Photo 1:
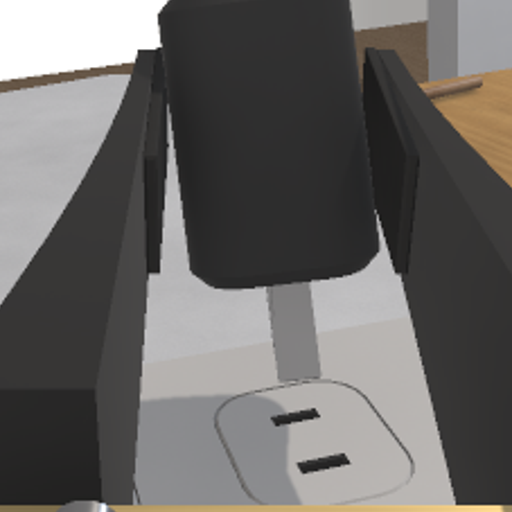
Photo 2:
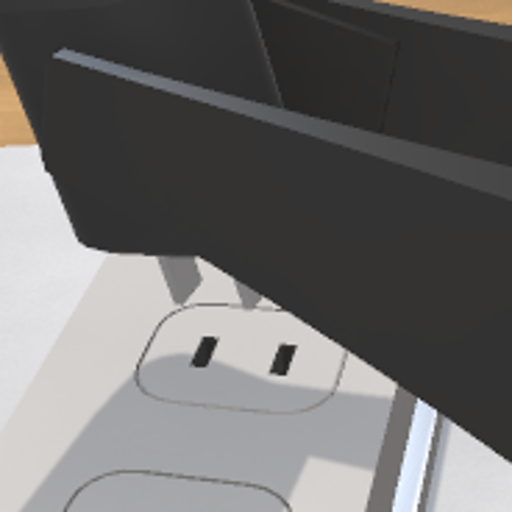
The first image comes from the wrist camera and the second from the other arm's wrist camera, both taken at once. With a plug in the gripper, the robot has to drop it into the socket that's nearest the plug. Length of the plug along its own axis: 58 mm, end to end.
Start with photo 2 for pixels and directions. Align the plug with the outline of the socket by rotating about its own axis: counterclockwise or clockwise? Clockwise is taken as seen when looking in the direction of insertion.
Counterclockwise

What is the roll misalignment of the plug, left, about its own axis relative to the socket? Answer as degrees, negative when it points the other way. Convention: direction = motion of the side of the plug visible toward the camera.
14

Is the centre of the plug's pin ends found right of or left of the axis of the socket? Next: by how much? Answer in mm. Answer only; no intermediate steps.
Left, 2.2 mm

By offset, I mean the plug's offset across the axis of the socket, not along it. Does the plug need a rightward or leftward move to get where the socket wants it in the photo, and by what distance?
Rightward, 2.2 mm

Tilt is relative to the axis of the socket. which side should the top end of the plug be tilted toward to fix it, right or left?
right

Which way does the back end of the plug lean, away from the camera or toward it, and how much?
Away from the camera, 3 degrees.

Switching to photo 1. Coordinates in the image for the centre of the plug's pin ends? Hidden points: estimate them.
(296, 365)

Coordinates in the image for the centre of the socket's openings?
(308, 439)

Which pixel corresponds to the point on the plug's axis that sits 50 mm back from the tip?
(256, 40)

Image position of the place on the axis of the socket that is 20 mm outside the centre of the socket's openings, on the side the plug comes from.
(303, 320)

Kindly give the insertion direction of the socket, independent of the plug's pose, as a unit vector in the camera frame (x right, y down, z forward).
[0.06, 0.97, 0.24]

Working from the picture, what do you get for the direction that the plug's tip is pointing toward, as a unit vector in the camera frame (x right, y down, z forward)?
[0.13, 0.99, 0.03]

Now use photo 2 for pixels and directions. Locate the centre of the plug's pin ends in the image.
(223, 297)

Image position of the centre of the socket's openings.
(243, 355)

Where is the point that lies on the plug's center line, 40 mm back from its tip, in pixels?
(140, 65)

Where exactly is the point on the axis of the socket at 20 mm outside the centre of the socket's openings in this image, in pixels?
(233, 249)

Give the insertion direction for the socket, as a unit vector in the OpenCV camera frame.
[0.07, 0.86, 0.51]

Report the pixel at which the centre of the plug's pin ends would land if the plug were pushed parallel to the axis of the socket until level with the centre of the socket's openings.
(229, 357)

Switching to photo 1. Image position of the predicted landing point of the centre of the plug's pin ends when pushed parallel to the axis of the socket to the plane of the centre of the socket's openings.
(299, 432)

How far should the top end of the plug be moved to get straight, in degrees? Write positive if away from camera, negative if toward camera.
-11°

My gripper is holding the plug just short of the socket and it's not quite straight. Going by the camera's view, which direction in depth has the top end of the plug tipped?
Away from the camera

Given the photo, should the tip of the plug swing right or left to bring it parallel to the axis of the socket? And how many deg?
Left, 5 deg

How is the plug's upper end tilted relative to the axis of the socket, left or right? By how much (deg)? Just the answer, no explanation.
Left, 5 deg
